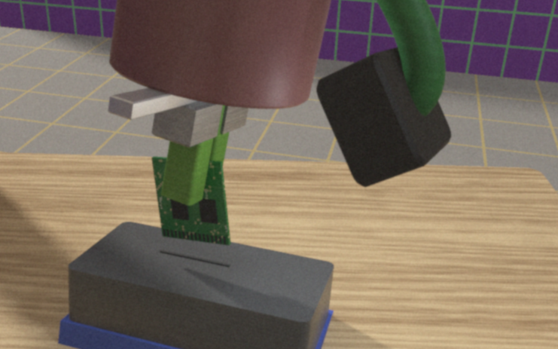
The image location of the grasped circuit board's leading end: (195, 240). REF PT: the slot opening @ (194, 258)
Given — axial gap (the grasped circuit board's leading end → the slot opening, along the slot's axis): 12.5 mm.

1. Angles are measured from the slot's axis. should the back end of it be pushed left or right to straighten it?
right
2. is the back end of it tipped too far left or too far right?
left
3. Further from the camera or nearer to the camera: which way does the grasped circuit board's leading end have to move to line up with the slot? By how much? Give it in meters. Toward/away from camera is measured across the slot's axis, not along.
Further, 0.0075 m
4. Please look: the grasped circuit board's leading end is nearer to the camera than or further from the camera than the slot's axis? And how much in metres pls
Nearer, 0.0075 m
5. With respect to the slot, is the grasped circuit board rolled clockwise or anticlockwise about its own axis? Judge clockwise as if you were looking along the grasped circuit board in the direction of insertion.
Clockwise
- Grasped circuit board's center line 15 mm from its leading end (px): (192, 208)
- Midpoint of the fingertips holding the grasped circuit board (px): (190, 192)
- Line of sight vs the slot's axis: 63°
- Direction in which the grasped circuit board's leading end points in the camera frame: [0.09, 0.95, 0.31]
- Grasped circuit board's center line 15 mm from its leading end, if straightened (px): (197, 208)
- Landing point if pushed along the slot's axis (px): (194, 266)
